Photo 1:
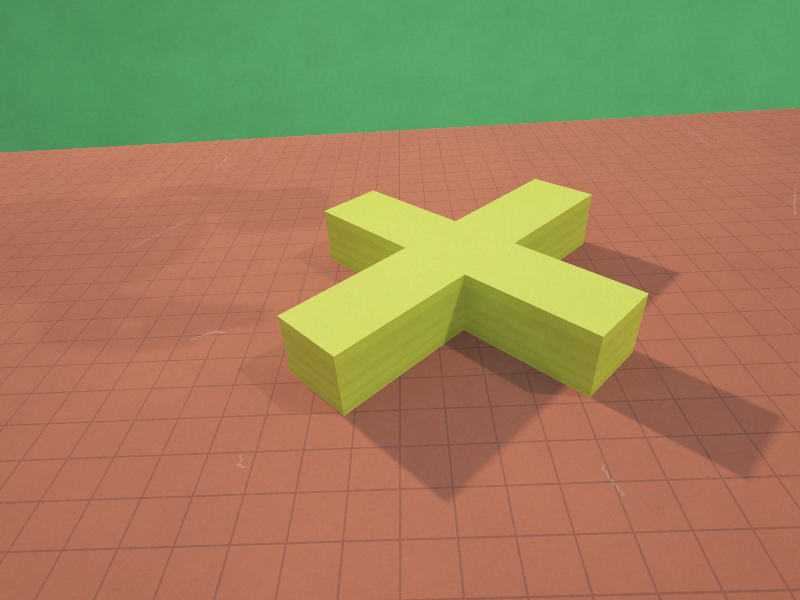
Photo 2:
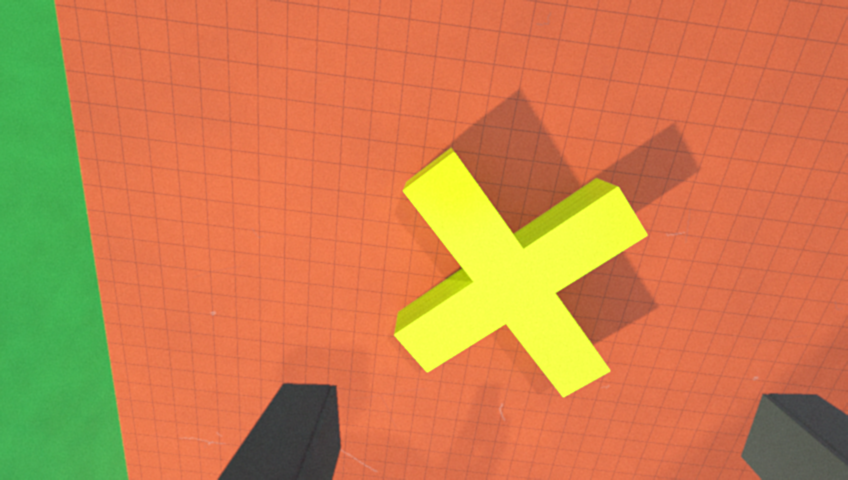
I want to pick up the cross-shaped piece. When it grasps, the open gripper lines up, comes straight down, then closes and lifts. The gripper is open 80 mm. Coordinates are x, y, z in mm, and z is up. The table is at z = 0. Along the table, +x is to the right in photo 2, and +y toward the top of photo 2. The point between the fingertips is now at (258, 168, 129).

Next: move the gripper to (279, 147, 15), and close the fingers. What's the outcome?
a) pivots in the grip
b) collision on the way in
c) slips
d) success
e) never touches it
d

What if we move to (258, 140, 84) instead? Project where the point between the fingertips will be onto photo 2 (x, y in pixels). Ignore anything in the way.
(497, 386)

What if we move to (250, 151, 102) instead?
(481, 394)

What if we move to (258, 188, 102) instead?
(521, 272)

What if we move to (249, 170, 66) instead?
(468, 279)

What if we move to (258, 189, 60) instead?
(494, 223)

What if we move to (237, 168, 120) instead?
(435, 389)

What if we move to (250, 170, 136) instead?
(512, 441)
